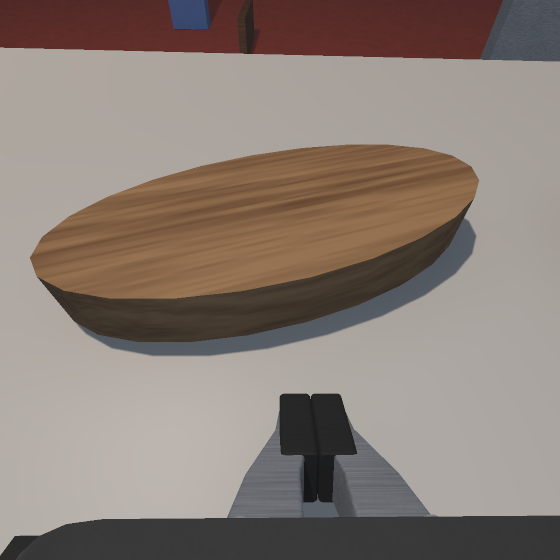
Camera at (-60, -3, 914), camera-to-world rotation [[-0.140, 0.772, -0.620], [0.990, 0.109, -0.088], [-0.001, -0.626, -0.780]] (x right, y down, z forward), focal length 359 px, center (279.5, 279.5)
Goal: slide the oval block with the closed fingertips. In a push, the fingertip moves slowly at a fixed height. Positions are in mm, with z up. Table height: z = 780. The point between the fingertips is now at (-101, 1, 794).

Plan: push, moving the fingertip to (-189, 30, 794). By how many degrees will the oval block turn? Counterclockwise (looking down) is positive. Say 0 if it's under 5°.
18
